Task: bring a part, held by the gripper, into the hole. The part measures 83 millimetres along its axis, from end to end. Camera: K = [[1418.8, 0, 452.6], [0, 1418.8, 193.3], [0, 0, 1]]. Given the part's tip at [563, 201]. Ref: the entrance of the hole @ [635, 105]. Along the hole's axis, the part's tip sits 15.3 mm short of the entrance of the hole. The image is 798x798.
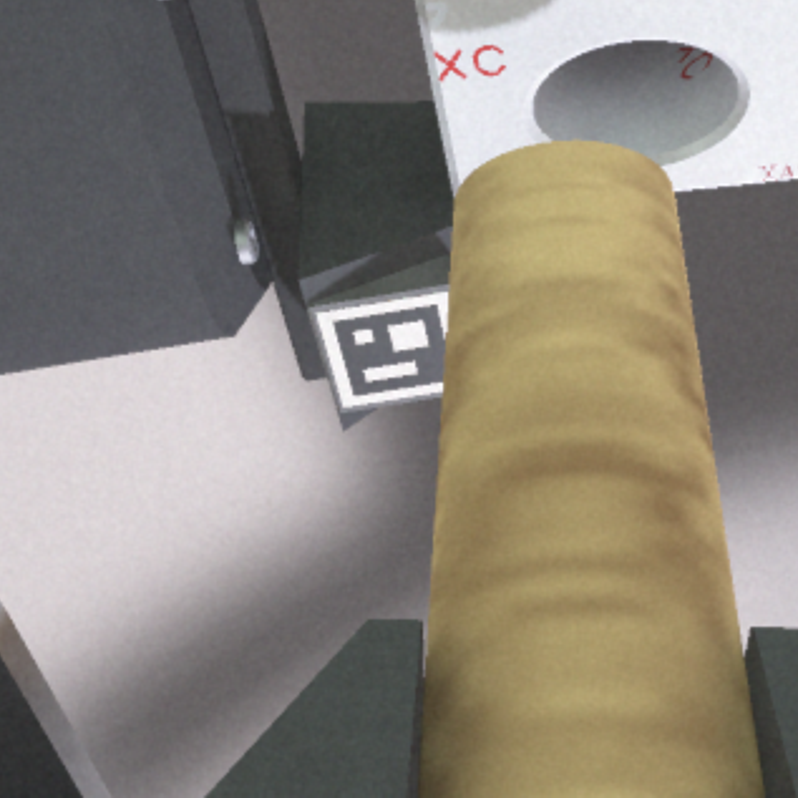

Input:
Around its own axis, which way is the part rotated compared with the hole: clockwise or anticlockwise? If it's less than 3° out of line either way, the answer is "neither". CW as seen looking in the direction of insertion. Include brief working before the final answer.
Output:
Across its tip, its midline runs from [455, 209] to [672, 193]
Matched to the hole, that would run from [456, 213] to [672, 190]
So it's rolled about 2° clockwise
Answer: neither
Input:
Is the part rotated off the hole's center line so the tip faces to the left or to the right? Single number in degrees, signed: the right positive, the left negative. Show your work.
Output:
Tip at [563, 201]
50 mm back along its center line: [581, 626]
If it were straight, that would be at [584, 637]
The difference has a component of 1.3 px to the left
At about 14.32 px/mm, that's 1.3 / 14.32 = 0.1 mm
Its tail end leans asin(0.1 / 50) = 0° that way
Answer: 0
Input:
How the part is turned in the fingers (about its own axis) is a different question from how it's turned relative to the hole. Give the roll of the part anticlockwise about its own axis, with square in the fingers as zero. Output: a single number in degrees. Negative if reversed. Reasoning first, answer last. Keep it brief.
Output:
Across its tip, its midline runs from [455, 209] to [672, 193]
Square in the fingers, that would run from [455, 200] to [672, 203]
So it's rolled about 6° anticlockwise
Answer: 6
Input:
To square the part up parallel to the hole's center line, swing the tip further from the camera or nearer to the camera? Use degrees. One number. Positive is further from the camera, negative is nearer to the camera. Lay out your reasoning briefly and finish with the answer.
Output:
If it were straight, the part would be seen about 38° from end-on
It's seen about 36° from end-on
Its tail end leans 38 - 36 = 2° nearer to the camera, so its tip points further from the camera
Answer: -2
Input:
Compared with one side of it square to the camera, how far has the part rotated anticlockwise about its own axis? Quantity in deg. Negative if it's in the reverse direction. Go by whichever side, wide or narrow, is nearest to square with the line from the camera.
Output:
2
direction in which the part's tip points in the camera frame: [0.04, -0.59, 0.81]
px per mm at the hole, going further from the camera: 7.8
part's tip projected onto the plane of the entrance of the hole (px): [559, 114]
